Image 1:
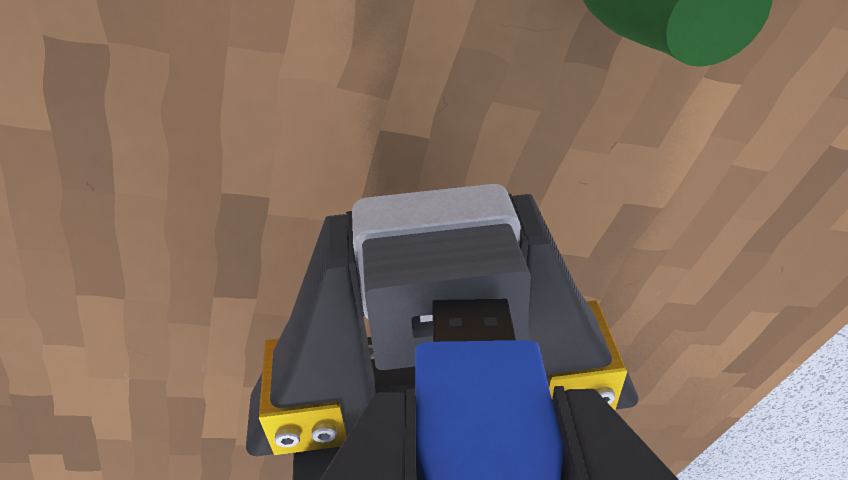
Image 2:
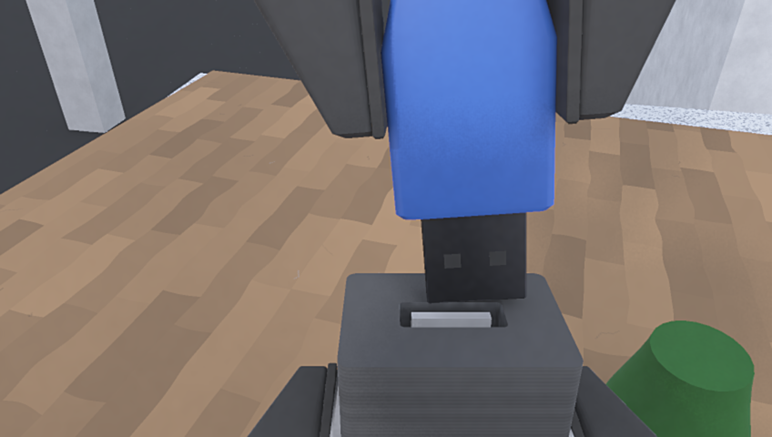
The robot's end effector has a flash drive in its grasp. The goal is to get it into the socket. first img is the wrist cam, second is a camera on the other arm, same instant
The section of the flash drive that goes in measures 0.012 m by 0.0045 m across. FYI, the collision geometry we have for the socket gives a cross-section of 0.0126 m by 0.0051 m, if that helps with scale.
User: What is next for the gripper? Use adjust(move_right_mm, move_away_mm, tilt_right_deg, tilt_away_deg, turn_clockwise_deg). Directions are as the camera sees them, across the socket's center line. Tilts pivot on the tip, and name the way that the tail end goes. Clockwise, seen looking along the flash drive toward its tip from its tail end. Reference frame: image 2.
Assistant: adjust(-2.6, -3.9, 6, -3, -3)

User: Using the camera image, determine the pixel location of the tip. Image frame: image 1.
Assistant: x=469, y=309

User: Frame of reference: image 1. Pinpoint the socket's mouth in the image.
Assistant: x=450, y=323

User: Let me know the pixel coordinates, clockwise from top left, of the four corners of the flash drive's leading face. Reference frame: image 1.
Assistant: x=432, y=299, x=507, y=297, x=506, y=319, x=432, y=320

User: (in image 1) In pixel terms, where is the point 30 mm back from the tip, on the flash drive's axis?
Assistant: x=488, y=468

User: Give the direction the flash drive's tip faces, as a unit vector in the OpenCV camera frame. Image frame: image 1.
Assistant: [-0.02, -0.55, 0.84]

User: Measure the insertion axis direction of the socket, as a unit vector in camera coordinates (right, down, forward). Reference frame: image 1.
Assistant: [-0.11, -0.60, 0.79]

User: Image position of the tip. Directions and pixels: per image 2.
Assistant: x=475, y=292

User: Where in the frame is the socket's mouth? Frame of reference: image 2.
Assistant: x=452, y=314

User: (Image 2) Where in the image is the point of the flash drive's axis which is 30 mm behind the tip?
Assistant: x=465, y=42

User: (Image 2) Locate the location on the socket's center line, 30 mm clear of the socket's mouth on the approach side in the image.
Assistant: x=468, y=58

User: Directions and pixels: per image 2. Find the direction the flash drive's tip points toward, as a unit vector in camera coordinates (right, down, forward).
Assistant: [0.09, 0.92, 0.37]

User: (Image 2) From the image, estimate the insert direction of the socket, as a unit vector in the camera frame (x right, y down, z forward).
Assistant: [0.00, 0.90, 0.44]

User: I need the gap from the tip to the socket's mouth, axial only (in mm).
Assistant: 0.8 mm

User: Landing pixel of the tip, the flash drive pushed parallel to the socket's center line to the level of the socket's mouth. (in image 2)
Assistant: x=474, y=298

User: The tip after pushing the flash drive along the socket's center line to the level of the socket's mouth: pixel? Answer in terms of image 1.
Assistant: x=468, y=305
